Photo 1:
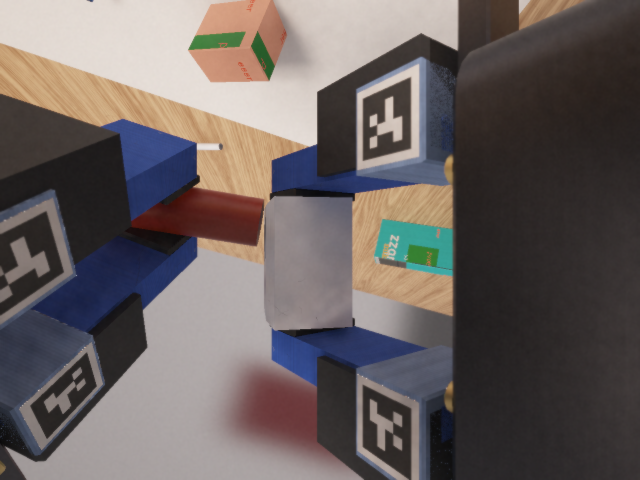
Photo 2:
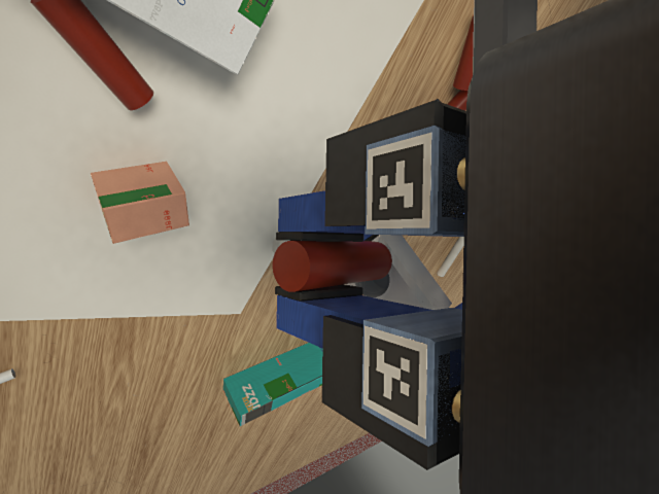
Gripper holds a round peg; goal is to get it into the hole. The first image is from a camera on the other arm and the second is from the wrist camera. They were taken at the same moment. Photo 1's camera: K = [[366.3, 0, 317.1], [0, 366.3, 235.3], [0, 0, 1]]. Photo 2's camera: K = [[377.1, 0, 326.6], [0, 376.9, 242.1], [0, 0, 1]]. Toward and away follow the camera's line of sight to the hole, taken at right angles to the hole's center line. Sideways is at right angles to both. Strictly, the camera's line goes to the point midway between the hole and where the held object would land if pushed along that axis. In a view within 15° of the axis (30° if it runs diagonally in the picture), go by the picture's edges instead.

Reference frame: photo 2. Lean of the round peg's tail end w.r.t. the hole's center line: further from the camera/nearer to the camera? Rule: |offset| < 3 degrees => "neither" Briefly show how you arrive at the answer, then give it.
Tip at (375, 260)
30 mm back along its center line: (321, 264)
If it were straight, that would be at (335, 273)
The difference has a component of 10.4 px further from the camera
At about 3.08 px/mm, that's 10.4 / 3.08 = 3.4 mm
Its tail end leans asin(3.4 / 30) = 7° that way, so its tip points nearer to the camera
Final answer: further
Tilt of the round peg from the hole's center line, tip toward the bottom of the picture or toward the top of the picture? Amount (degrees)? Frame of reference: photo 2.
8 degrees down
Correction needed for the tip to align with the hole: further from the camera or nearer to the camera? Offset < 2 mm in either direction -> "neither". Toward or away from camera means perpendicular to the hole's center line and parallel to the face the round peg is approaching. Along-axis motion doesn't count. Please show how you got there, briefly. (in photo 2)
Photo 2: tip at (375, 260), hole at (371, 278)
Photo 1: tip at (260, 222), hole at (264, 238)
Let g be the gap along the axis, d the offset away from photo 2's camera, and s the offset downward in photo 2
s ≈ -5.4 mm
In photo 2 it looks -3.8 mm out along the axis: 0.41 g + 0.91 d + 0.04 s = -3.8
In photo 1 it looks 1.1 mm out along the axis: 1.0 g + 0.03 d + 0.01 s = 1.1
Solving: g = 1.3 mm, d = -4.5 mm
Final answer: further
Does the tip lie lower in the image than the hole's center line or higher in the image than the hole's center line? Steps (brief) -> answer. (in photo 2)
Tip at (375, 260), hole at (371, 278)
Gap along the axis ≈ 1.3 mm
Pushed straight in, it lands at (376, 260)
Its miss has a component of 15.4 px toward the top of the picture
Scale that way ≈ 2.84 px/mm
Offset = 15.4 / 2.84 = 5.4 mm
Final answer: higher
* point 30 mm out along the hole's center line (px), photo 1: (154, 238)
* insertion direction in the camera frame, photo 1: [0.98, 0.00, 0.17]
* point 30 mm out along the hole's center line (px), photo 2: (332, 296)
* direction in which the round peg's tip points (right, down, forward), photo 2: [0.61, 0.00, 0.79]
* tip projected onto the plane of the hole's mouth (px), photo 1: (265, 222)
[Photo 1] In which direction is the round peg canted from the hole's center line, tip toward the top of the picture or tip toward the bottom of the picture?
down
